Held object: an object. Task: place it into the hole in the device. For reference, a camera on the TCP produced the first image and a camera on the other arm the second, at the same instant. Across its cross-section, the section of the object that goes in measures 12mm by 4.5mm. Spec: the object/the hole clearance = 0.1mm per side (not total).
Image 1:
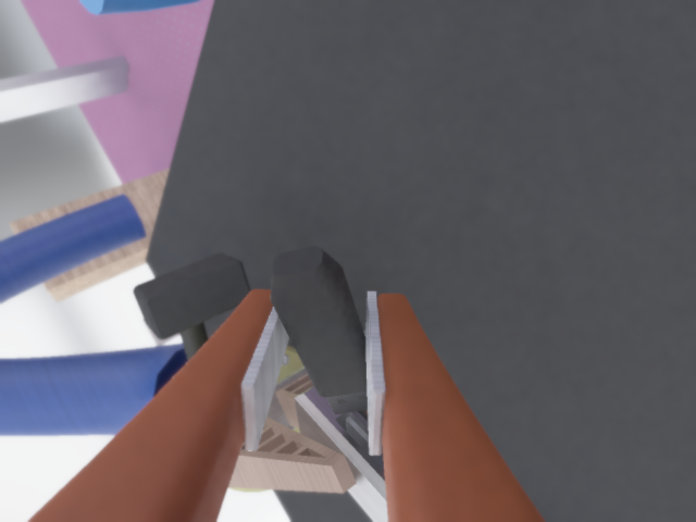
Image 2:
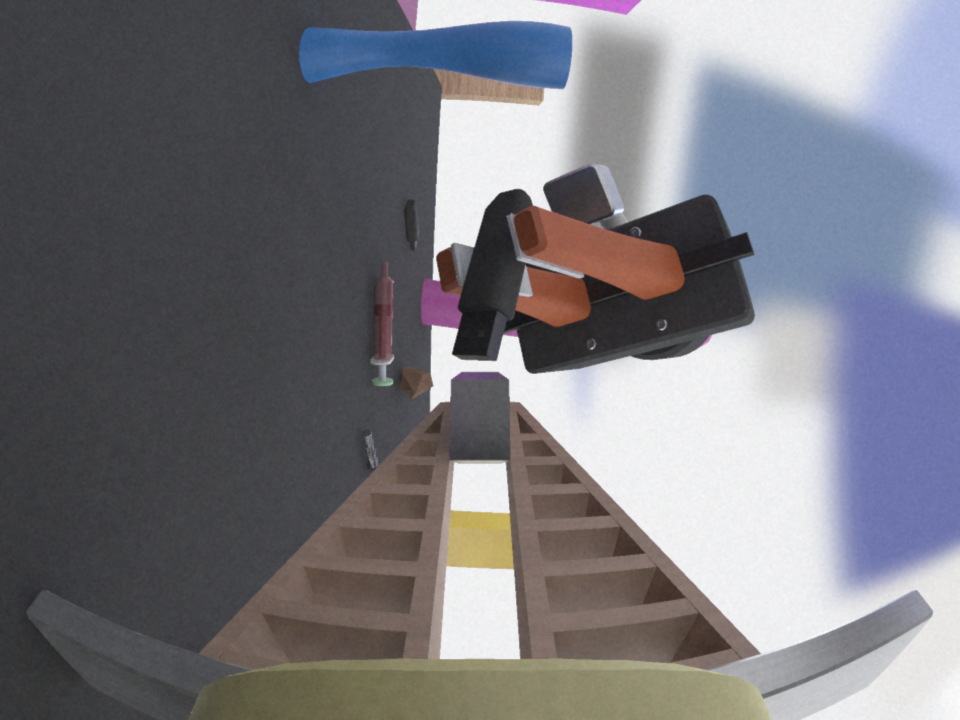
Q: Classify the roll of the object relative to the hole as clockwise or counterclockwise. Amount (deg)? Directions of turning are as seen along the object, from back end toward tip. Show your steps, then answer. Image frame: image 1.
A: Across its tip, its midline runs from [334, 407] to [380, 400]
Matched to the hole, that would run from [342, 390] to [372, 418]
So it's rolled about 51° counterclockwise
=> 51 degrees counterclockwise
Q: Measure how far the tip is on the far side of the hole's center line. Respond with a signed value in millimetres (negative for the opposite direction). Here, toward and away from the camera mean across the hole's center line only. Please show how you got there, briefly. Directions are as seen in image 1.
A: Image 1: tip at [357, 403], hole at [355, 429]
Image 2: tip at [473, 358], hole at [480, 388]
Let g be the gap along the axis, d the offset away from image 1's camera, and s the offset to the right in image 1
s ≈ 0.6 mm
In image 1 it looks 6.0 mm out along the axis: 0.59 g + 0.8 d = 6.0
In image 2 it looks 7.7 mm out along the axis: 0.98 g + 0.15 d - 0.11 s = 7.7
Solving: g = 7.6 mm, d = 1.9 mm
=> 1.9
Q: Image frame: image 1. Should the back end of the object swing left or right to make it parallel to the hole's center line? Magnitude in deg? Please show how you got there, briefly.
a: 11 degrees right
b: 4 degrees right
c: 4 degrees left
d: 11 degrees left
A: Tip at [357, 403]
30 mm back along its center line: [325, 329]
If it were straight, that would be at [352, 313]
The difference has a component of 27.0 px left
At about 4.63 px/mm, that's 27.0 / 4.63 = 5.8 mm
Its back end leans asin(5.8 / 30) = 11° that way, so its tip points right
=> a
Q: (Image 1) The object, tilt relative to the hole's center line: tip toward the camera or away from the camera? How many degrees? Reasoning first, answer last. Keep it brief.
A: Tip at [357, 403]
30 mm back along its center line: [325, 329]
If it were straight, that would be at [352, 313]
The difference has a component of 11.9 px toward the camera
At about 3.04 px/mm, that's 11.9 / 3.04 = 3.9 mm
Its back end leans asin(3.9 / 30) = 7° that way, so its tip points away from the camera
=> 7 degrees away
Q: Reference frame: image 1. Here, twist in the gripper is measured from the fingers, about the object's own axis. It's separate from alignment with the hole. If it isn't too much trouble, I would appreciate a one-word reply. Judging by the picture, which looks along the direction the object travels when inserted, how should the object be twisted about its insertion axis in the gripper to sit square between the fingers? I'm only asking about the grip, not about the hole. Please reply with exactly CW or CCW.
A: CW
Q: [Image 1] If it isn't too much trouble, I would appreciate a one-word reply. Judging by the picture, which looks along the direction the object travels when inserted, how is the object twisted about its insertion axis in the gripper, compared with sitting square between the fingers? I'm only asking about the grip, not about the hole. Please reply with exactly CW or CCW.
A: CCW
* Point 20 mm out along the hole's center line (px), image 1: [353, 375]
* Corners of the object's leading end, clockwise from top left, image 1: [334, 399], [379, 392], [380, 408], [334, 415]
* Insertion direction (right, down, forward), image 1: [0.04, 0.84, 0.54]
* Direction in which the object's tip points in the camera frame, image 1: [0.23, 0.73, 0.64]
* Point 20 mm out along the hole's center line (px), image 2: [480, 313]
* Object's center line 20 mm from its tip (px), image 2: [491, 286]
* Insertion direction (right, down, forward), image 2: [0.00, 0.97, -0.25]
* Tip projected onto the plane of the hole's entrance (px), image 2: [473, 387]
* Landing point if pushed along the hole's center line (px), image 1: [358, 423]
